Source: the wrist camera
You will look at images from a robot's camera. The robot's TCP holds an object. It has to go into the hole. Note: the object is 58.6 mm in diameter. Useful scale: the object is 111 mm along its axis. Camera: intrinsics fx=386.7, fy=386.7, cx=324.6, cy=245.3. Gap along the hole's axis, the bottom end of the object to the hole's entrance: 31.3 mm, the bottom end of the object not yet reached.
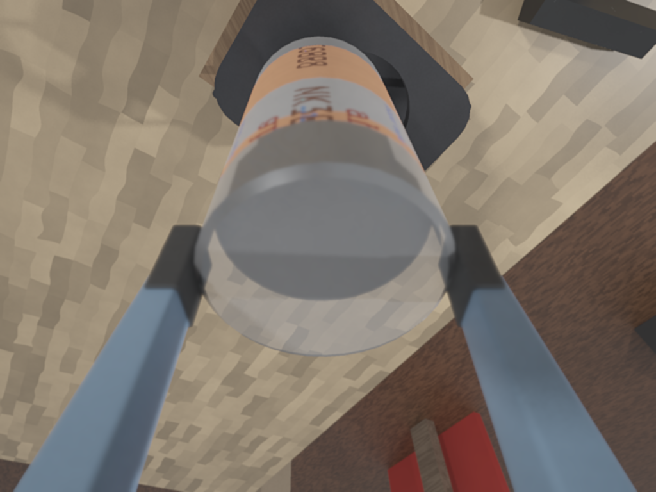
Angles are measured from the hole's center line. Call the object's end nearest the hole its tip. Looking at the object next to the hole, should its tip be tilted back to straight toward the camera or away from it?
Its tip should be tilted back away from the camera.

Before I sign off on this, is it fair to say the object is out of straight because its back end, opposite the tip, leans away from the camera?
Yes

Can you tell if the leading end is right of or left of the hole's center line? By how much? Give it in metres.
Left, 0.0144 m

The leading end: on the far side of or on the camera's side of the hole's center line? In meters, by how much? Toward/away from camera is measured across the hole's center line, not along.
Camera's side, 0.0173 m

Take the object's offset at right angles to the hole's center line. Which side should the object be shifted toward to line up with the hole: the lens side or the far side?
the far side
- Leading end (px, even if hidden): (319, 108)
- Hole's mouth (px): (351, 115)
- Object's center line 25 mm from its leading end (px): (320, 131)
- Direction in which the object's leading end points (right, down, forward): [-0.03, -0.63, 0.77]
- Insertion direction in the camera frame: [-0.05, -0.60, 0.80]
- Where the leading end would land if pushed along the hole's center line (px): (317, 89)
